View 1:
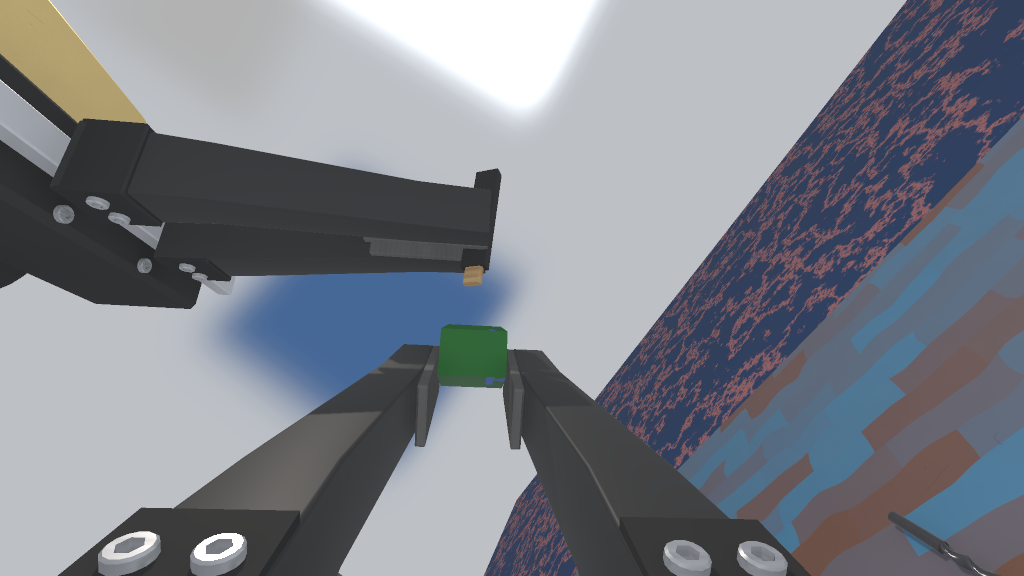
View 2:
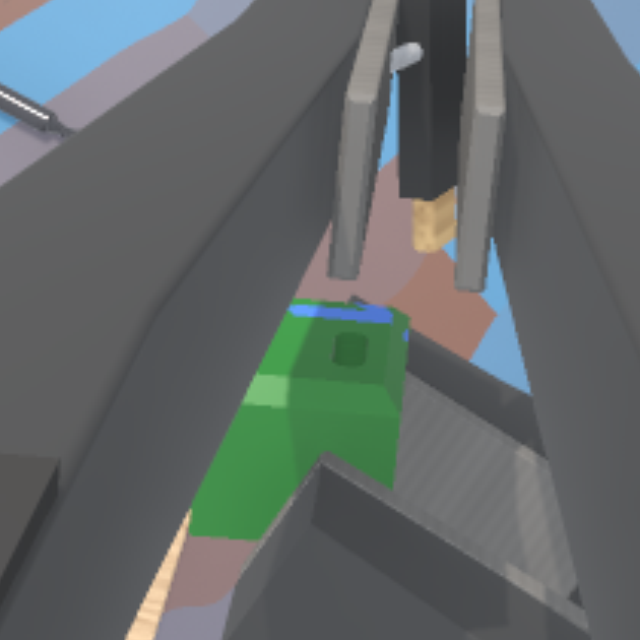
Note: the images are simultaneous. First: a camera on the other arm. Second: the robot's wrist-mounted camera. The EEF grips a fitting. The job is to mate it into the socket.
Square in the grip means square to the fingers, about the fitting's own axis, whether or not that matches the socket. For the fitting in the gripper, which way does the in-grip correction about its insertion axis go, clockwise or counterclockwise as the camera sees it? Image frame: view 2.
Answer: counterclockwise
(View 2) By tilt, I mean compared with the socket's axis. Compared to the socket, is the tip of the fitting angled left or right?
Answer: Right.
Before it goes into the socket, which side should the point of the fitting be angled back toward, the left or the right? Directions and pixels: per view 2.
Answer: It should be angled back toward the left.
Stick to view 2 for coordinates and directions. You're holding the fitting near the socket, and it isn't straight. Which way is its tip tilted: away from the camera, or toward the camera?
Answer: toward
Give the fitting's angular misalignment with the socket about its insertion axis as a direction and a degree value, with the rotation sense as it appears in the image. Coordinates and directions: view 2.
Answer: clockwise 25 deg
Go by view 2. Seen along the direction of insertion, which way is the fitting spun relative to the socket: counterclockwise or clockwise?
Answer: It's spun clockwise.
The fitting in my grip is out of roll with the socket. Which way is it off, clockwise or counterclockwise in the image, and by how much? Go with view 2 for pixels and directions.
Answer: Clockwise, by 25°.
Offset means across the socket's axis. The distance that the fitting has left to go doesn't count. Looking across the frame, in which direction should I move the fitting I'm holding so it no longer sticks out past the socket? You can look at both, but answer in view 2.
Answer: To the left.
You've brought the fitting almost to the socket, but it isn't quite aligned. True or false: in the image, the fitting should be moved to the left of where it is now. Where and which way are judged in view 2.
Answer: True
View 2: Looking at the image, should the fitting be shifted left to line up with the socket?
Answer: Yes
